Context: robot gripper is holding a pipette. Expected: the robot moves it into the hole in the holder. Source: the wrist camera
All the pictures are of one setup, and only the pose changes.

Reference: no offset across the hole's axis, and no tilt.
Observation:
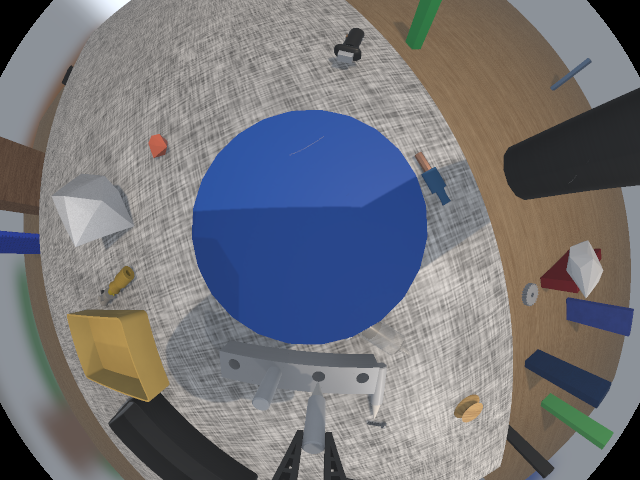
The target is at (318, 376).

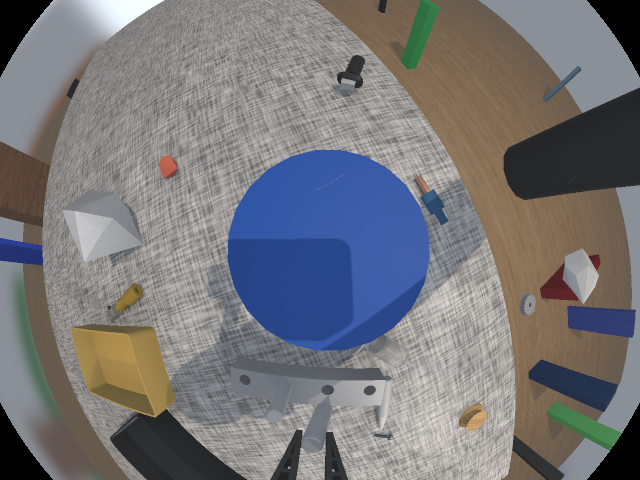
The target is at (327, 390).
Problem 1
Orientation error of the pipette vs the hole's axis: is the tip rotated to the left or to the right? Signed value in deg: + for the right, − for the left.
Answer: 7
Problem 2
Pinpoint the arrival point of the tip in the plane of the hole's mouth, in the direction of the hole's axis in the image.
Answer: (328, 388)
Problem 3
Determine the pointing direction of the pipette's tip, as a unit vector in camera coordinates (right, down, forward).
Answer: [0.16, 0.25, 0.95]

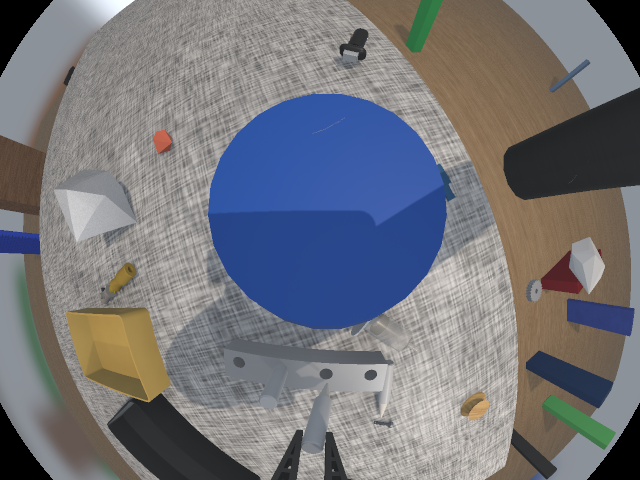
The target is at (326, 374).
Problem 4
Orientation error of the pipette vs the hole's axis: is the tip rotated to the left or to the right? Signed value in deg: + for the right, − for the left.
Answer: 7
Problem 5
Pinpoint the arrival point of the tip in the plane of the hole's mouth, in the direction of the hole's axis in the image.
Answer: (327, 378)
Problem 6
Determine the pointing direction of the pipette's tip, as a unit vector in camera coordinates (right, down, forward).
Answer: [0.15, 0.05, 0.99]

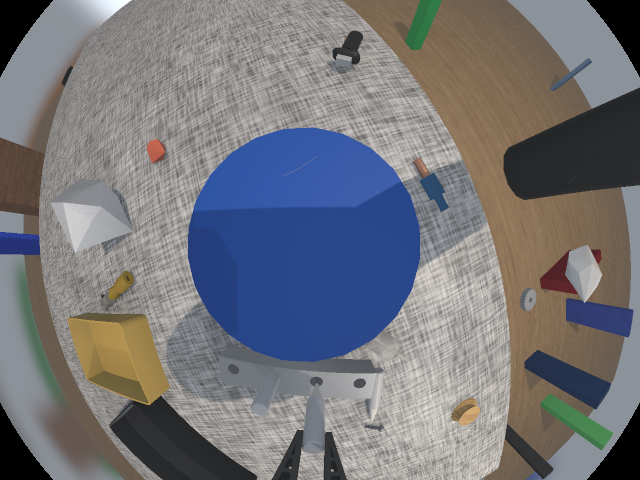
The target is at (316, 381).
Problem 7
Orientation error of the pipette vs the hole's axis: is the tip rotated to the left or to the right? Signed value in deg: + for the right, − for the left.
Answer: -1
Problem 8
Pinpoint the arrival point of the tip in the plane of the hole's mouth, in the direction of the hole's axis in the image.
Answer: (317, 376)
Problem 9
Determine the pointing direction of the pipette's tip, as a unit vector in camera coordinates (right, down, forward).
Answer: [0.02, 0.05, 1.00]

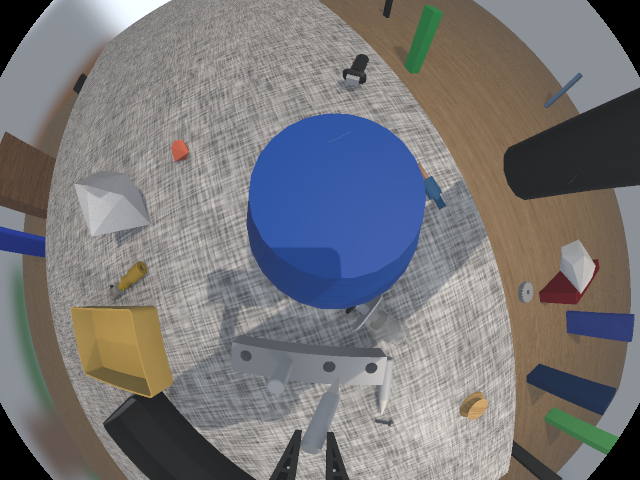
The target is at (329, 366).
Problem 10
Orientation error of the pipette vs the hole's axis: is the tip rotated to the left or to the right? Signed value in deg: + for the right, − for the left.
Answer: 16
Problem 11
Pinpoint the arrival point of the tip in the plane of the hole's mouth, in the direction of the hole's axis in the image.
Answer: (337, 366)
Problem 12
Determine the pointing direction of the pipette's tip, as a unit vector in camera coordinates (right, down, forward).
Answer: [0.28, -0.09, 0.95]

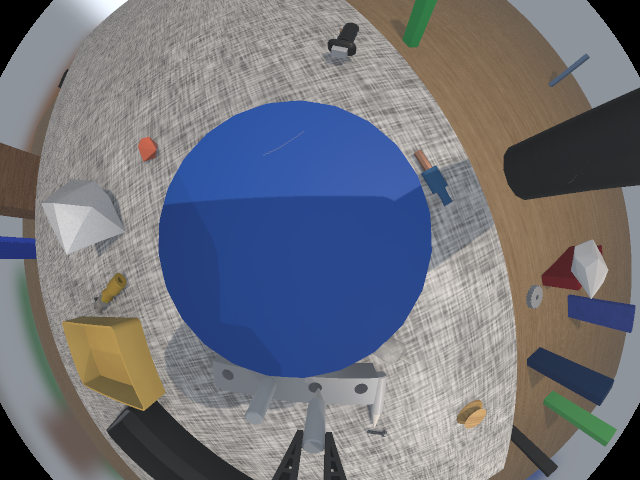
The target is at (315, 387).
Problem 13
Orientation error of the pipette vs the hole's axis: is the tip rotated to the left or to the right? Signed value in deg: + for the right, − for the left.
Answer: 1
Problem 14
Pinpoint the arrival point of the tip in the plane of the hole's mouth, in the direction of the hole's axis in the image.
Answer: (318, 389)
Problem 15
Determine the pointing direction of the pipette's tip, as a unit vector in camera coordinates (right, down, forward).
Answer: [0.03, 0.14, 0.99]

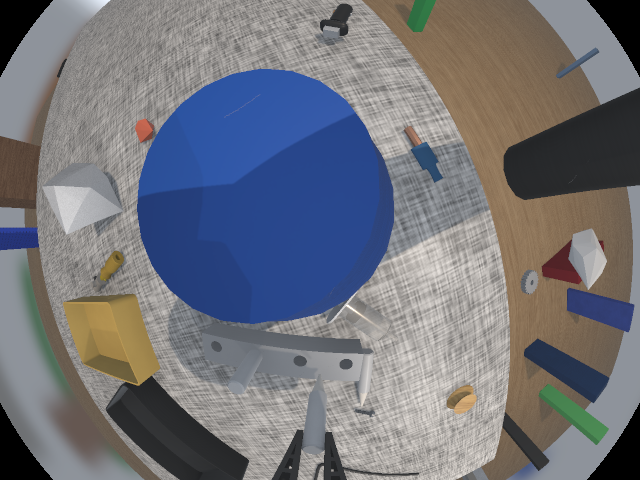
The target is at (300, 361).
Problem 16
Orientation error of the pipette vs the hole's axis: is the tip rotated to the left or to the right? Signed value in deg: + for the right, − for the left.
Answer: 0
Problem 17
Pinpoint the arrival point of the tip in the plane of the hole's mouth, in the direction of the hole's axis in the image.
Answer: (320, 368)
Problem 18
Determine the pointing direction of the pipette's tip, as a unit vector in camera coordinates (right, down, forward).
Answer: [0.06, -0.11, 0.99]

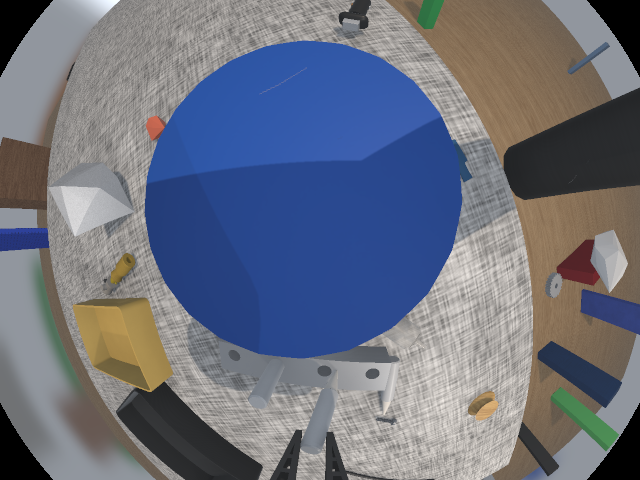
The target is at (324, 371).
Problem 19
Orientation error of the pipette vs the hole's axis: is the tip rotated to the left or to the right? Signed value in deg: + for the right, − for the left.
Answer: 9
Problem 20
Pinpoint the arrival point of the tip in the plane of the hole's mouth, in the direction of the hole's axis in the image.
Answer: (336, 370)
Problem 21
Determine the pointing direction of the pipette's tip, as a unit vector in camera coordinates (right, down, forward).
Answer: [0.26, -0.21, 0.94]
